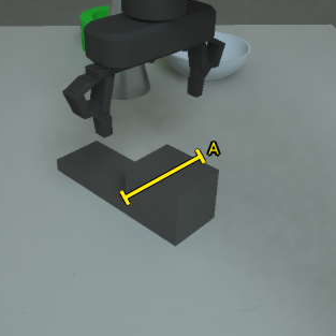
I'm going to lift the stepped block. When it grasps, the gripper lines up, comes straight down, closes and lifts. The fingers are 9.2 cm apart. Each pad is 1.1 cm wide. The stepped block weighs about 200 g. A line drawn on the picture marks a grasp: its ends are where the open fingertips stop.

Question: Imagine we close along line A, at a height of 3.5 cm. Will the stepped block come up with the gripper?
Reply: Yes
